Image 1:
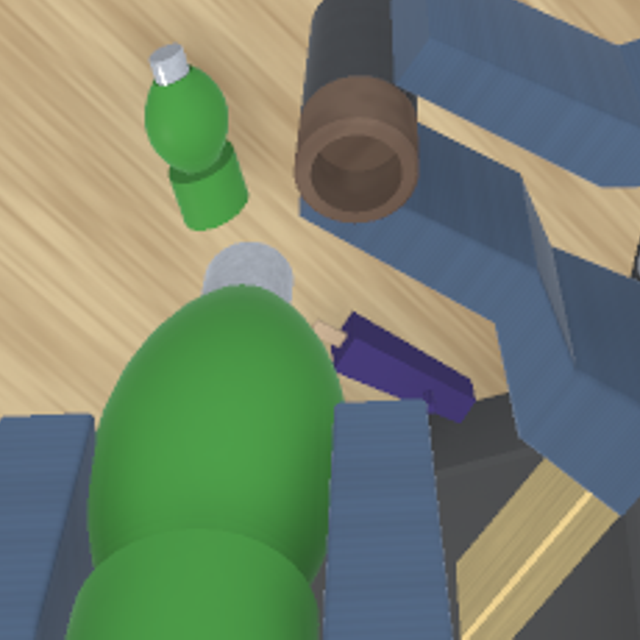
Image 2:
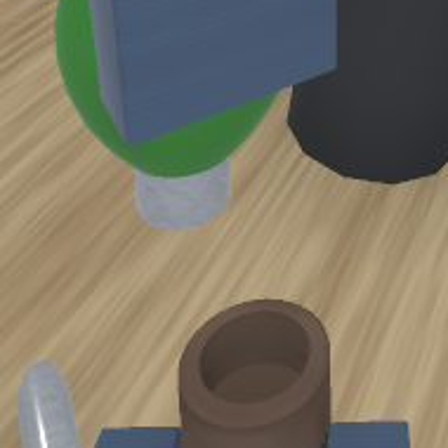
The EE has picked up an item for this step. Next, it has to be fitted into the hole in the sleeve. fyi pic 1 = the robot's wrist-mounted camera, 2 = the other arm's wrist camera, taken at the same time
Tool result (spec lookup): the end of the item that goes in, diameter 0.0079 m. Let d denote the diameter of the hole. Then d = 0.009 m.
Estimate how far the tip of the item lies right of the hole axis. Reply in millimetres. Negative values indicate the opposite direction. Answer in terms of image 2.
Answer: -5.2
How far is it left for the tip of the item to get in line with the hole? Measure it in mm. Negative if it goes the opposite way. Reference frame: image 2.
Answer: -5.2
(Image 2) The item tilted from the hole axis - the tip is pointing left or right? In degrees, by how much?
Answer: Left, 2°
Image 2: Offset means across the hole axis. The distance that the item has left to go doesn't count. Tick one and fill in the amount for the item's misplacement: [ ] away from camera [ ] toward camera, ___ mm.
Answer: Away from camera, 8.0 mm
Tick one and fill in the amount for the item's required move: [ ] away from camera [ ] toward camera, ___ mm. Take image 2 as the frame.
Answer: Toward camera, 8.0 mm
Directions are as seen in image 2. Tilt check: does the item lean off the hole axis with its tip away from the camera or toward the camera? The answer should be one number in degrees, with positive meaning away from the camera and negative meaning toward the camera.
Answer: 0
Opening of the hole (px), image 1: (356, 174)
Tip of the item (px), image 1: (249, 277)
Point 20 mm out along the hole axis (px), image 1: (349, 353)
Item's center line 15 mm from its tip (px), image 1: (225, 432)
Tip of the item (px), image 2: (184, 199)
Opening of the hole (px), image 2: (255, 354)
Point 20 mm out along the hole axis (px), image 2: (248, 145)
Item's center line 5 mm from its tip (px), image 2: (183, 148)
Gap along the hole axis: 9.7 mm
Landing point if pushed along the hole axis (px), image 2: (189, 292)
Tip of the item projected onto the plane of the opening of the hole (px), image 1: (261, 196)
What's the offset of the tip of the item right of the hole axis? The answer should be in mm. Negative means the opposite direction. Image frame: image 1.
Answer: -9.0
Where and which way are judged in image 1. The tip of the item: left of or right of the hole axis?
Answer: Left
